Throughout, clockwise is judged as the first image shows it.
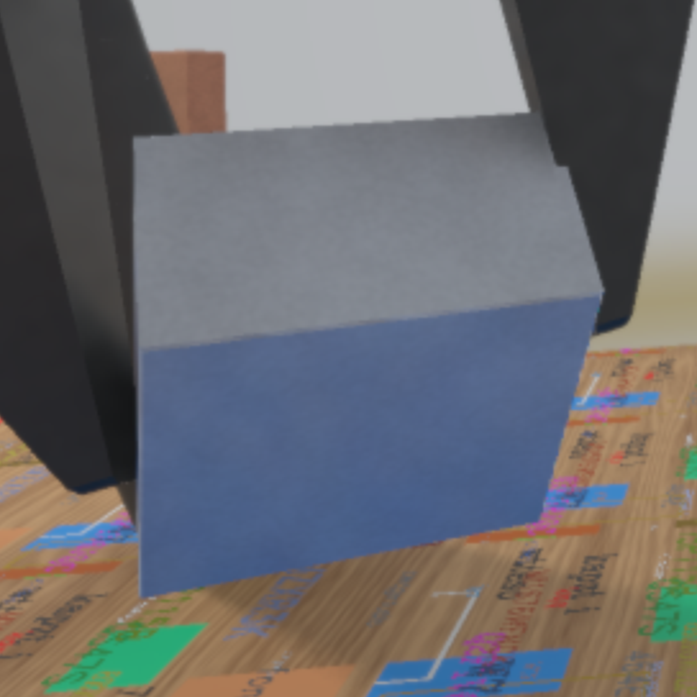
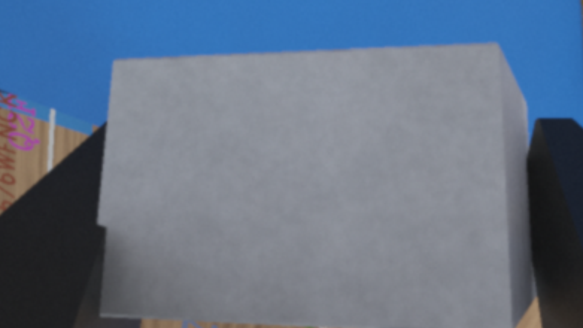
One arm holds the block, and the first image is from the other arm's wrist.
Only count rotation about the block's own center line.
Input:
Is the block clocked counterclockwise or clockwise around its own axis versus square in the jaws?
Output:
clockwise
